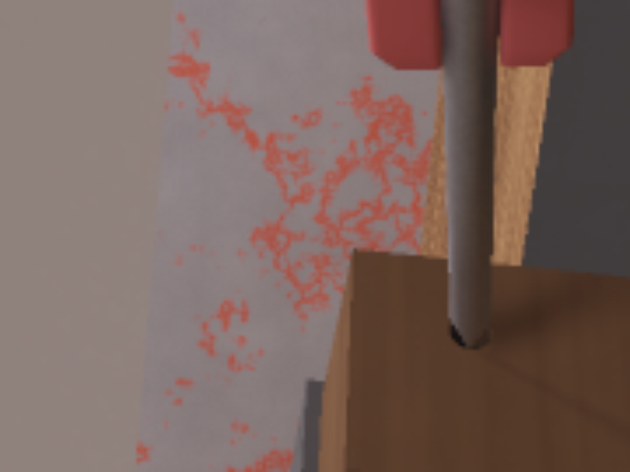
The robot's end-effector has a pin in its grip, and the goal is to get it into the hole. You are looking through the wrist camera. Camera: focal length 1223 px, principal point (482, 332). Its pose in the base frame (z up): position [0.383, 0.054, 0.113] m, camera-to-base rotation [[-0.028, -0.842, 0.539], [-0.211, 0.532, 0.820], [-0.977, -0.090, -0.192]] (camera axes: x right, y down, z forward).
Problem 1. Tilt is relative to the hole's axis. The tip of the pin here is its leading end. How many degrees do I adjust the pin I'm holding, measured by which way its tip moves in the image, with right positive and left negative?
-11°

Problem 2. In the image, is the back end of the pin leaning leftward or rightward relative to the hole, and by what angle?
Leftward, 11°

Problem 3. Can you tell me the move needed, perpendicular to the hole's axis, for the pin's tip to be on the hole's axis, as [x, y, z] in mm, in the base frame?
[2.4, 0.0, -0.1]

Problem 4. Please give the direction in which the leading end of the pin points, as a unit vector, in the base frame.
[0.02, 0.98, -0.20]

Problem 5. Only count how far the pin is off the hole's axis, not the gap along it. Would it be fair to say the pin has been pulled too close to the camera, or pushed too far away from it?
pulled

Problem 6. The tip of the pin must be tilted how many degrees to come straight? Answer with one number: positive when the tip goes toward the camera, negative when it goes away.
+5°

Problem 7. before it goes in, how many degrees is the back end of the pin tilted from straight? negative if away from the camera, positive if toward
+5°

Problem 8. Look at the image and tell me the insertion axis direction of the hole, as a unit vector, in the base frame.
[0.00, 1.00, 0.00]

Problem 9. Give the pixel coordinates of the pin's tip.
(470, 346)

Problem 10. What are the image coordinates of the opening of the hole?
(470, 331)

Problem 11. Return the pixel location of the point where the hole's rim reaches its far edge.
(476, 315)

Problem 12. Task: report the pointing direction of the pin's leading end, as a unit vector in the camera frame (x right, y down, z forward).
[-0.01, 0.52, 0.85]

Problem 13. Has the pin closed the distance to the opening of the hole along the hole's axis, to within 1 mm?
Yes

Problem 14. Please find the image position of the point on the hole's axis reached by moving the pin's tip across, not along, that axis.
(470, 330)

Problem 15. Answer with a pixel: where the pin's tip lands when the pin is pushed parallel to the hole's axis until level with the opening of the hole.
(470, 346)

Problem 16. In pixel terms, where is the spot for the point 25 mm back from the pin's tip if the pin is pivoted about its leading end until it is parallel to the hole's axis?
(517, 226)
